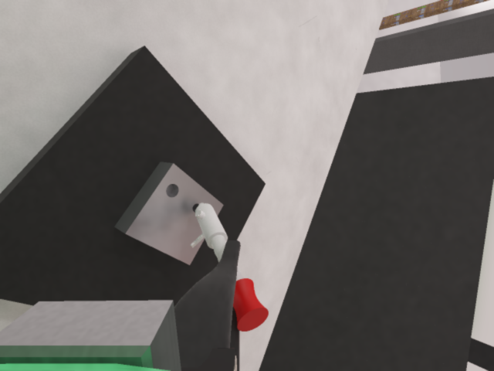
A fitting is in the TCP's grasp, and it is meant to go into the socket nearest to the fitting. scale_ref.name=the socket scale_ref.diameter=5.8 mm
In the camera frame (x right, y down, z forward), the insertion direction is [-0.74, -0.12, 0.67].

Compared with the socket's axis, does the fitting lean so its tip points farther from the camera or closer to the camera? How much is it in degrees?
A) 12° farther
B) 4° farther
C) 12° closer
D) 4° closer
A

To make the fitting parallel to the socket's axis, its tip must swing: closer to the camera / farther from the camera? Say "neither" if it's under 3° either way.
closer

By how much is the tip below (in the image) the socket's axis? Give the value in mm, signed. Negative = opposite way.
-2.4

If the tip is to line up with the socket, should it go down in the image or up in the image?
down

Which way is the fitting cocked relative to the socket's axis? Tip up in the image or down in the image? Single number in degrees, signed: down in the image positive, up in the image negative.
-27

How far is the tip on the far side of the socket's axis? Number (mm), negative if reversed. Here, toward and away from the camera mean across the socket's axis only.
0.7

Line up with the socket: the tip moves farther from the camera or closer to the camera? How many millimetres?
closer, 0.7 mm
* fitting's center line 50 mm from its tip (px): (227, 262)
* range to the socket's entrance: 16.4 cm
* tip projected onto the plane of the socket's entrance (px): (198, 204)
